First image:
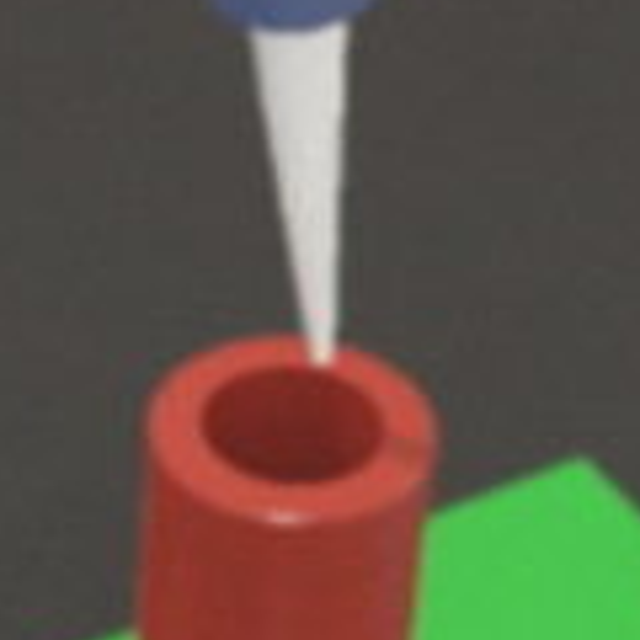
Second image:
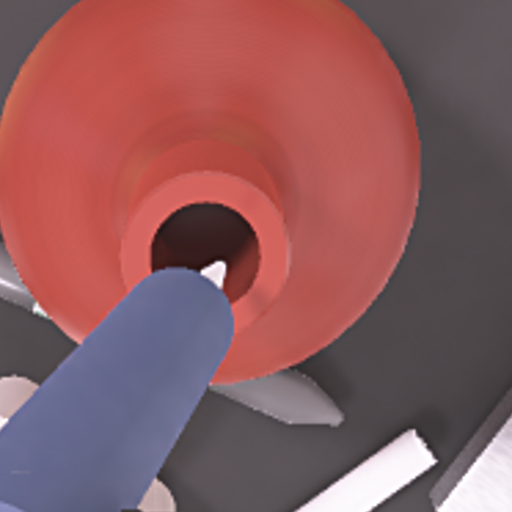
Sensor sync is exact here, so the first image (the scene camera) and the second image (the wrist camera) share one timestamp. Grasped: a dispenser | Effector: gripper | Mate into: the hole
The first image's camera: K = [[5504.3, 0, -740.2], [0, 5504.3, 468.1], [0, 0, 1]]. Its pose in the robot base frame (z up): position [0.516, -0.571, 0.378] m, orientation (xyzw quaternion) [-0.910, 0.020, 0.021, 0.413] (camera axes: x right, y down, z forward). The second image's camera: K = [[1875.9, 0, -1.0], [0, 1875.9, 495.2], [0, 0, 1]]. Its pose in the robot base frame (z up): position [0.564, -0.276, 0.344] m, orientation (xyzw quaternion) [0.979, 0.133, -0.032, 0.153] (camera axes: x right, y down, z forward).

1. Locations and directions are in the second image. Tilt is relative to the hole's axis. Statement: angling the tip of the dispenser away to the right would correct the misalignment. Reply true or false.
false
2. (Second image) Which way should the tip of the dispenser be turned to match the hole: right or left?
Left
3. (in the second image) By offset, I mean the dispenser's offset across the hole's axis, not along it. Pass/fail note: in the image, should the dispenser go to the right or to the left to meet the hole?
To the left
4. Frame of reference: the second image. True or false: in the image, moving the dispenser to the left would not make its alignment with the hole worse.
True
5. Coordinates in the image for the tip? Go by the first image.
[321, 357]
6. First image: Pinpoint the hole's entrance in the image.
[292, 425]
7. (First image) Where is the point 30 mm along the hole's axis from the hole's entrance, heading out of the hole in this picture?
[326, 45]
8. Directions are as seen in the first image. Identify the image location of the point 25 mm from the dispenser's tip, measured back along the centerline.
[299, 50]
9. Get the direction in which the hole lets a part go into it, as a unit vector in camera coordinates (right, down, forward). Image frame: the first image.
[0.06, 0.75, 0.66]
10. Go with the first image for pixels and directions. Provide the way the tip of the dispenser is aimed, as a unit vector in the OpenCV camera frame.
[0.18, 0.72, 0.67]
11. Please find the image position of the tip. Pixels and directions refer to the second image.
[220, 266]
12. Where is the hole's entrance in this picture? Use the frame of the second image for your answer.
[204, 257]
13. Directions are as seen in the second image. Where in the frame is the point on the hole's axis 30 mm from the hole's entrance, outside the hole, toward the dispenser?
[205, 313]
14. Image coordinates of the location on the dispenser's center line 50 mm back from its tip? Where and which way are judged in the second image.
[140, 373]
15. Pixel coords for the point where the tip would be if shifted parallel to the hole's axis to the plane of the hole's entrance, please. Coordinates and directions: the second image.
[219, 258]
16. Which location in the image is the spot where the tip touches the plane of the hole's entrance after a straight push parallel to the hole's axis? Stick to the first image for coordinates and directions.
[315, 420]
